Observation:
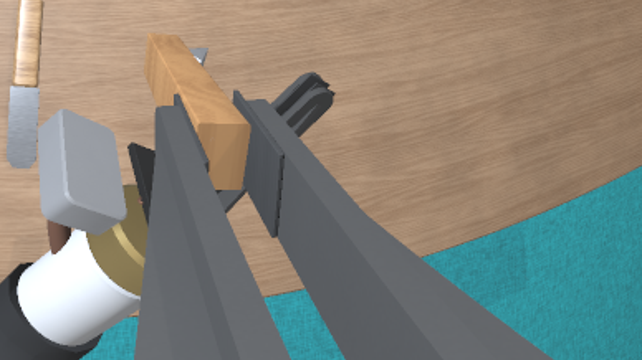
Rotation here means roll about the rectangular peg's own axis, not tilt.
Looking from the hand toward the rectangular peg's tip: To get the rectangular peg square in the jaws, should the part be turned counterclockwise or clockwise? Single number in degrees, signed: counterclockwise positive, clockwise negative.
7
